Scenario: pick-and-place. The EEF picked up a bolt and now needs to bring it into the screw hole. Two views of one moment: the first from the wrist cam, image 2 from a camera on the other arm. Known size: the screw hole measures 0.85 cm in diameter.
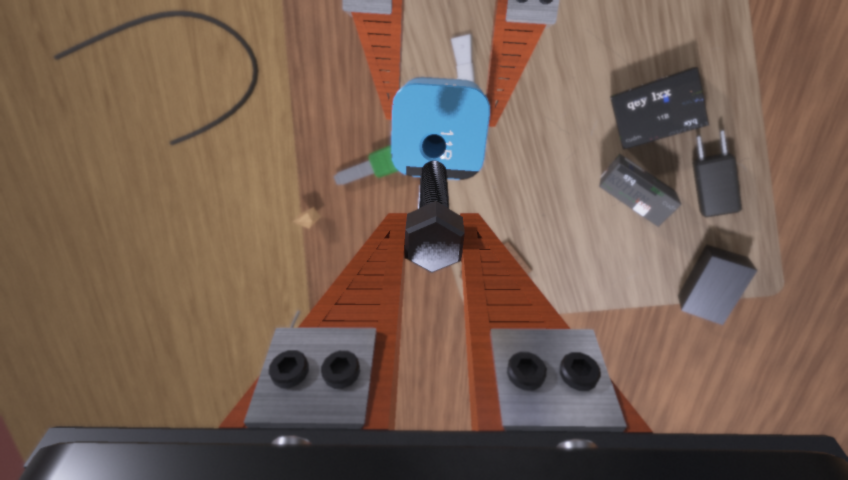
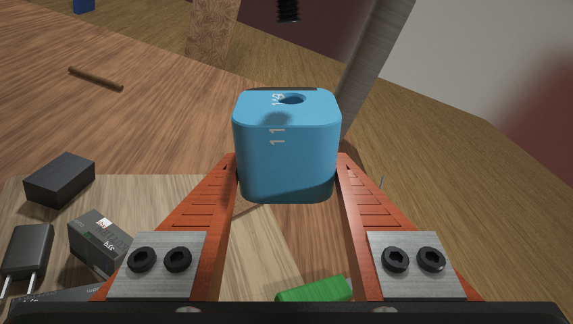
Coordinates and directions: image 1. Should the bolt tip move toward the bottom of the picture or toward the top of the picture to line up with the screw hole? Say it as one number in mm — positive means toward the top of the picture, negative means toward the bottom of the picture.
+3
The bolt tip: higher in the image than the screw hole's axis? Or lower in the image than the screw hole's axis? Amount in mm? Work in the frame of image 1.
3 mm lower
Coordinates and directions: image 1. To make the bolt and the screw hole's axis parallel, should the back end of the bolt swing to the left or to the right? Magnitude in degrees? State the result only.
2° left
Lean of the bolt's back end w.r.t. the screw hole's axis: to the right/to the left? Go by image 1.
right
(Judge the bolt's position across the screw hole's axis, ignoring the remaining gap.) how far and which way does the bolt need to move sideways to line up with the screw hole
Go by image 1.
1 mm left
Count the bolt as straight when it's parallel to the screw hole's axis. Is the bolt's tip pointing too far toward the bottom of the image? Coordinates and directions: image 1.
No
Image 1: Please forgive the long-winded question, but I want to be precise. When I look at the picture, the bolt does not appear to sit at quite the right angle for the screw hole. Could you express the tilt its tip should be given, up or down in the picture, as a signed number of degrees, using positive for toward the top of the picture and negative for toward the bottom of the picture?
-6°
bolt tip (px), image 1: [433, 172]
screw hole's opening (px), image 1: [434, 146]
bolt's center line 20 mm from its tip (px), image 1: [433, 201]
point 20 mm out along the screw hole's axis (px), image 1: [431, 161]
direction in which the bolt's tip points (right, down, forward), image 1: [0.02, -0.52, 0.85]
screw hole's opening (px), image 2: [290, 98]
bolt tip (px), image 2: [288, 22]
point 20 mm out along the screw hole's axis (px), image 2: [291, 32]
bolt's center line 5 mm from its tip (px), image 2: [287, 2]
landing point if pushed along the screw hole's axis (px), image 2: [288, 95]
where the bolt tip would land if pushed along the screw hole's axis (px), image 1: [436, 154]
